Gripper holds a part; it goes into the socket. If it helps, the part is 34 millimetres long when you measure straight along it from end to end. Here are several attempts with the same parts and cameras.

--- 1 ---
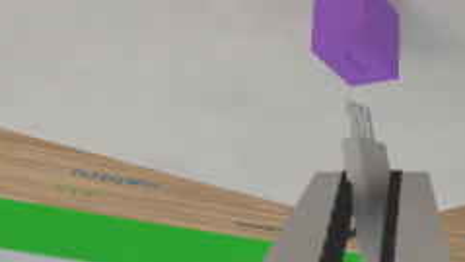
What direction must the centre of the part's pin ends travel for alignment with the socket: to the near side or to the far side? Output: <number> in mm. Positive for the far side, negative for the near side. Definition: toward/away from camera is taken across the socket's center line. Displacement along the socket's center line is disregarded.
+4.8
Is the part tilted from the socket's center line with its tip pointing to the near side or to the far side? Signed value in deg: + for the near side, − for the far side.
+5
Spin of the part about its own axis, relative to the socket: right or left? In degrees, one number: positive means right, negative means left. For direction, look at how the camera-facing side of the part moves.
-6
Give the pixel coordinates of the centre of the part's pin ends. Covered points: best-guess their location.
(357,103)
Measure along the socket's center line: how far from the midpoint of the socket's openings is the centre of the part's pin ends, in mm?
10.3 mm

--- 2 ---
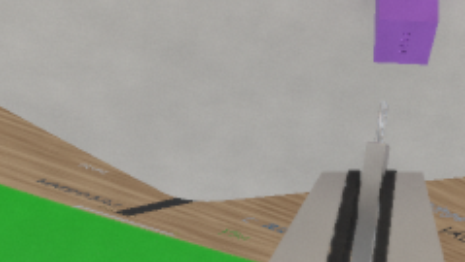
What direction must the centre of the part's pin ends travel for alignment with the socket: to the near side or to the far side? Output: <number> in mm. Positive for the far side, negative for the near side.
+1.0
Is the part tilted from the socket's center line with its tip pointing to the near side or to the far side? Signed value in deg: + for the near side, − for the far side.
+19
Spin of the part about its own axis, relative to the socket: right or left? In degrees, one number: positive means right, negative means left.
-7
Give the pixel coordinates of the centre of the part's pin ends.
(384,102)
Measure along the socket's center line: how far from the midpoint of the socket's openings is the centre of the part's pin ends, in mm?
13.1 mm

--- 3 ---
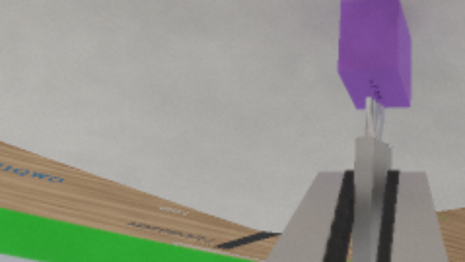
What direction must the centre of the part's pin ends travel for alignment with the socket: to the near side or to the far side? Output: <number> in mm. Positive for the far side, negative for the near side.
0.0
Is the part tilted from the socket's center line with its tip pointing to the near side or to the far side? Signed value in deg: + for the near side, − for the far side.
+11
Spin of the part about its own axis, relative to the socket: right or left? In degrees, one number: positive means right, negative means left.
-9
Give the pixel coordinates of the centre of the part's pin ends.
(375,101)
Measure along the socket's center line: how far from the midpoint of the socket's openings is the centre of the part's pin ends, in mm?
2.4 mm
